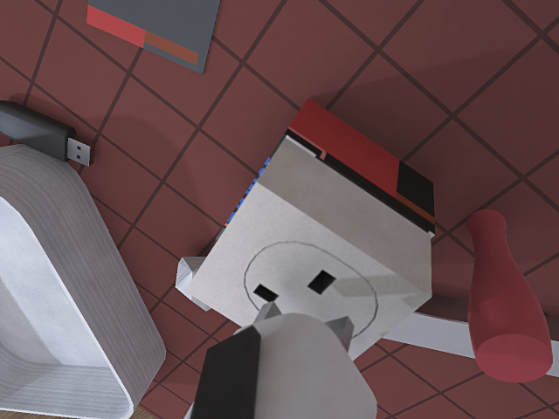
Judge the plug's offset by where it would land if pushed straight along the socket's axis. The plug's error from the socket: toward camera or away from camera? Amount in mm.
Away from camera, 2.5 mm.

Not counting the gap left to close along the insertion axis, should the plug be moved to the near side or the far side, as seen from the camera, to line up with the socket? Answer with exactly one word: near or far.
near

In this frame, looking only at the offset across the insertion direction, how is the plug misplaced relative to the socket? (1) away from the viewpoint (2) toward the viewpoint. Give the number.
1

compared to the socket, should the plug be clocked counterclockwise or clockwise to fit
counterclockwise

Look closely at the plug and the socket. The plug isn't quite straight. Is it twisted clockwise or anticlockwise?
clockwise

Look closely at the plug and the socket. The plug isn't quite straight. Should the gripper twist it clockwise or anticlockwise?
anticlockwise

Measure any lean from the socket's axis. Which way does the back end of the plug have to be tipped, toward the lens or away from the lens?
Away from the lens

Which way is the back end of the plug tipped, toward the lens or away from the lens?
Toward the lens

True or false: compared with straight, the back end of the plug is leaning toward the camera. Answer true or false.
true

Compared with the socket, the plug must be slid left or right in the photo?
Left

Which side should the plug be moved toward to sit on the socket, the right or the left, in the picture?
left

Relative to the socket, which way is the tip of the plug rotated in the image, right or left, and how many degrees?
Right, 3 degrees
